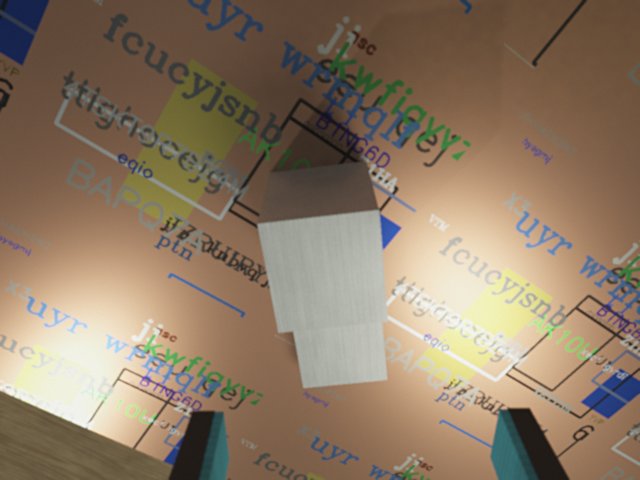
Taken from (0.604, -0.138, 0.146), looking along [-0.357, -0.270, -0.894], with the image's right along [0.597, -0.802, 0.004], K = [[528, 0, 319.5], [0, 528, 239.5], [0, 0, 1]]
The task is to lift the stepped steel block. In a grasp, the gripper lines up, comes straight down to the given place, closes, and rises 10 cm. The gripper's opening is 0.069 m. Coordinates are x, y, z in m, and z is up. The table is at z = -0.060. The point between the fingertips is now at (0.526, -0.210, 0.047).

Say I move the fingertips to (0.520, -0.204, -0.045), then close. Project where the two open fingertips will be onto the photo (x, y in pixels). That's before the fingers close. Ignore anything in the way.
(241, 262) and (407, 261)

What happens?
It's held firmly, and lifts cleanly.

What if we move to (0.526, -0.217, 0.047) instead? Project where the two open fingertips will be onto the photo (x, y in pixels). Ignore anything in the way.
(250, 446) and (513, 444)

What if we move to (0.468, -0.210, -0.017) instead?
(174, 396) and (344, 395)

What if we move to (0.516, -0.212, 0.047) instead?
(214, 458) and (473, 455)

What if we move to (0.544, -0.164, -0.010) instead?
(161, 199) and (378, 197)

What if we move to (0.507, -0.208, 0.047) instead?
(184, 471) and (439, 469)
